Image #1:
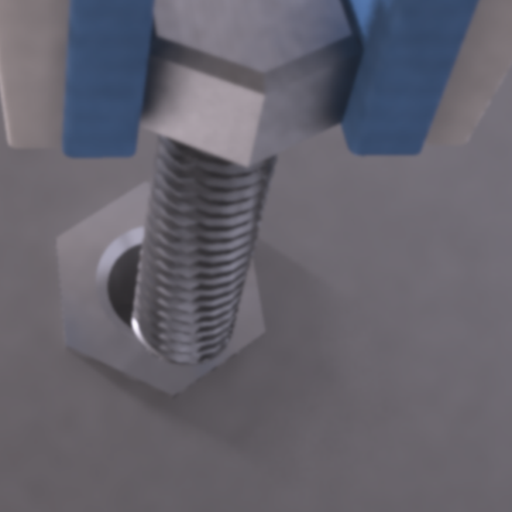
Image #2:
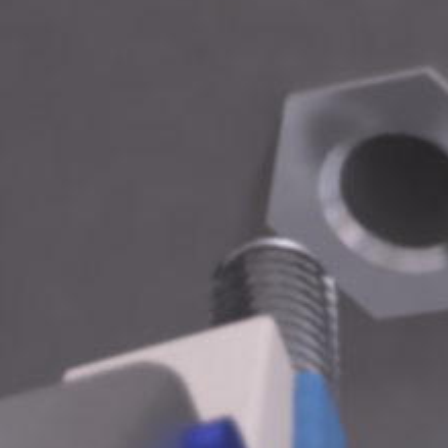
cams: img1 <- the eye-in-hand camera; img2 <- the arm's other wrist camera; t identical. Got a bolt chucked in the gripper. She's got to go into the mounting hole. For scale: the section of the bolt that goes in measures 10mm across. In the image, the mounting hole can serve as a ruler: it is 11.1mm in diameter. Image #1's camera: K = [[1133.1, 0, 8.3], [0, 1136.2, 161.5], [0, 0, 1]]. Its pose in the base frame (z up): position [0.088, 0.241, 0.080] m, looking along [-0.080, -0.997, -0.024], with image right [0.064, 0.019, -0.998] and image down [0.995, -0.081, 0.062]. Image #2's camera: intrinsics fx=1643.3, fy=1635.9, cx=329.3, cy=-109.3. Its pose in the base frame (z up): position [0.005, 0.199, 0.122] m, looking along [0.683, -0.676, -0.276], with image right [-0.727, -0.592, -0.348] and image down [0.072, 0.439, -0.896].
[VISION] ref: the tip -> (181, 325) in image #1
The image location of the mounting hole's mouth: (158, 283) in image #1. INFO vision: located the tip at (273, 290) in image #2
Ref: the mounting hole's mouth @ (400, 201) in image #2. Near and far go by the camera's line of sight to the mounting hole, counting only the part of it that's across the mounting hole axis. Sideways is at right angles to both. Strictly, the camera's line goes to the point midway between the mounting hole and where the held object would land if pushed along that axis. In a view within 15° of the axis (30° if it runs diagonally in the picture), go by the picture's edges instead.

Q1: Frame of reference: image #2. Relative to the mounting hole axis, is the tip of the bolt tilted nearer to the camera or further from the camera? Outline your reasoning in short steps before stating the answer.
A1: Tip at (273, 290)
10 mm back along its center line: (269, 367)
If it were straight, that would be at (229, 373)
The difference has a component of 19.0 px nearer to the camera
At about 10.48 px/mm, that's 19.0 / 10.48 = 1.8 mm
Its rear end leans asin(1.8 / 10) = 10° that way, so its tip points further from the camera
Final answer: further

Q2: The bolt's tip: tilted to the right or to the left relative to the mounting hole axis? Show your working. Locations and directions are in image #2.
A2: Tip at (273, 290)
10 mm back along its center line: (269, 367)
If it were straight, that would be at (229, 373)
The difference has a component of 34.0 px to the right
At about 14.05 px/mm, that's 34.0 / 14.05 = 2.4 mm
Its rear end leans asin(2.4 / 10) = 14° that way, so its tip points to the left
Final answer: left

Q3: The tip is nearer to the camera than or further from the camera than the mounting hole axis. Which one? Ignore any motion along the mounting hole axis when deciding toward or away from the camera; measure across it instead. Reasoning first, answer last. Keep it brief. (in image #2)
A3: Image #2: tip at (273, 290), mounting hole at (400, 201)
Image #1: tip at (181, 325), mounting hole at (158, 283)
Let g be the gap along the axis, d the offset away from image #2's camera, and s the offset to the right in image #2
s ≈ -5.9 mm
In image #2 it looks 10.3 mm out along the axis: 0.59 g + 0.8 d + 0.03 s = 10.3
In image #1 it looks 3.3 mm across the axis (right is positive): 0.95 d + 0.32 s = 3.3
Solving: g = 10.4 mm, d = 5.5 mm
Final answer: further

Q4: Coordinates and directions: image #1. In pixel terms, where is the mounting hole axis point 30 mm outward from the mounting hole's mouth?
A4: (198, 162)

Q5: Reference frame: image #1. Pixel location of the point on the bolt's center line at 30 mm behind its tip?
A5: (225, 101)

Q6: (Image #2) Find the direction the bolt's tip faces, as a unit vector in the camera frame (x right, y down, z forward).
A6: [-0.01, -0.32, 0.95]

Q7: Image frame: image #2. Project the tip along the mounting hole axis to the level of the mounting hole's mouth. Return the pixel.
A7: (312, 216)

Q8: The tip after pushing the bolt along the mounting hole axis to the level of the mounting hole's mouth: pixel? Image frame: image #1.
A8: (169, 355)
